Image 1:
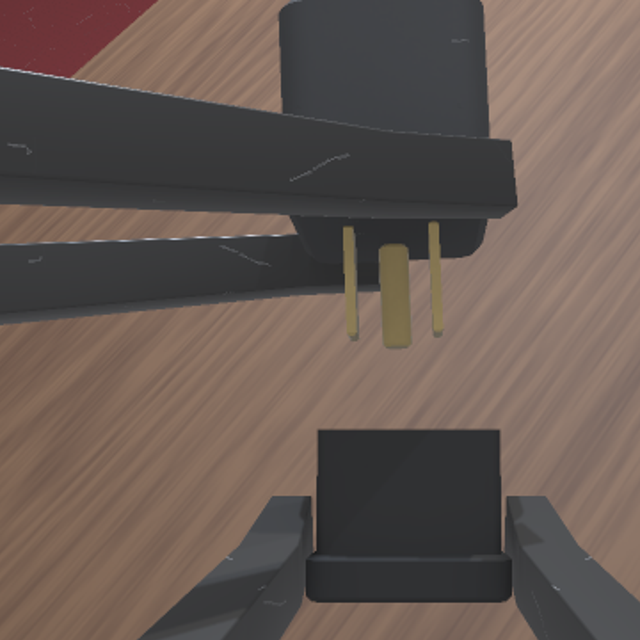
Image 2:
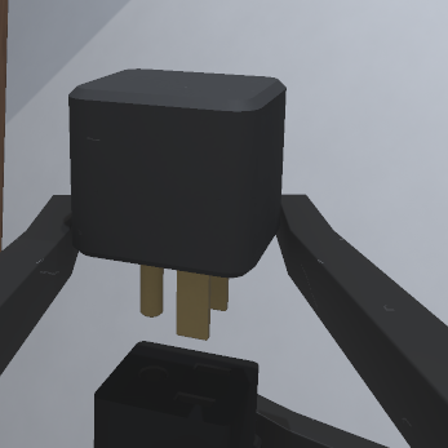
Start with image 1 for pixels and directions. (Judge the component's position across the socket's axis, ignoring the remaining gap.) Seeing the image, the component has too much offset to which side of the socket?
The left
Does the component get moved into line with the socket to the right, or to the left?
right
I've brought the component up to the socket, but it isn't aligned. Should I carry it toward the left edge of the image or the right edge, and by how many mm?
The right edge, 1.9 mm
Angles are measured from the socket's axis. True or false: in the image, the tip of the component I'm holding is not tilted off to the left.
True
